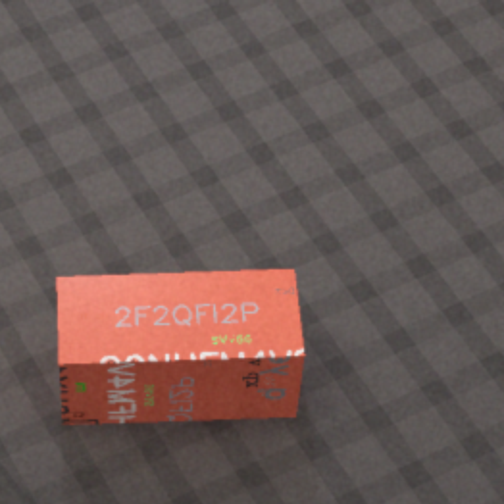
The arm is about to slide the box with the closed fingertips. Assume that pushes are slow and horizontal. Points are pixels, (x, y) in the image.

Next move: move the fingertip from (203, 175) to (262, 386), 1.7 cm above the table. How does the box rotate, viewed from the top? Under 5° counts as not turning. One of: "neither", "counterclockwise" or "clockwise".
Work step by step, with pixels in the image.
In the image, it goes mostly down.
The center of mass is at (177, 347).
The push's line passes right of the center of mass.
Pushing down, right of the center of mass, turns it clockwise.
Answer: clockwise
